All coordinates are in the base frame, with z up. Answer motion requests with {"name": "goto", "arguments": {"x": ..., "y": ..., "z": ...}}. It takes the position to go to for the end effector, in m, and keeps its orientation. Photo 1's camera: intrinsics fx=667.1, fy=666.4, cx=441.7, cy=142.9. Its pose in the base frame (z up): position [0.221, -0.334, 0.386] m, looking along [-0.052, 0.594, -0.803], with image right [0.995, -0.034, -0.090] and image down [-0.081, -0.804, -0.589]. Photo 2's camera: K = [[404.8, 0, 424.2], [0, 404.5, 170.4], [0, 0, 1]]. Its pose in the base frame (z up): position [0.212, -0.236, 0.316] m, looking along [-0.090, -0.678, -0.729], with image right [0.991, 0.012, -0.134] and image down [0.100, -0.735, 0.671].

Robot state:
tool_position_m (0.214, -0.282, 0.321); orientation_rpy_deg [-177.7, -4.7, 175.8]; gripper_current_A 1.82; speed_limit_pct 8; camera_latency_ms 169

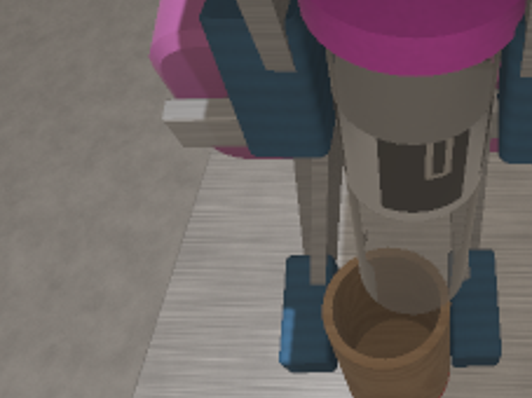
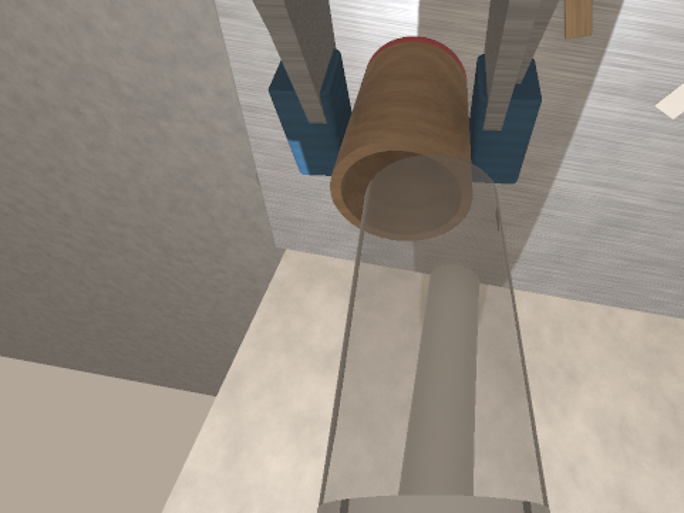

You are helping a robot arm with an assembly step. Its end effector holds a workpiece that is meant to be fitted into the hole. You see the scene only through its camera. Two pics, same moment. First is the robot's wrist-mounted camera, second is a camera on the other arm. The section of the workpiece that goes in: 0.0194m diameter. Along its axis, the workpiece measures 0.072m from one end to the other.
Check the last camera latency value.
169 ms
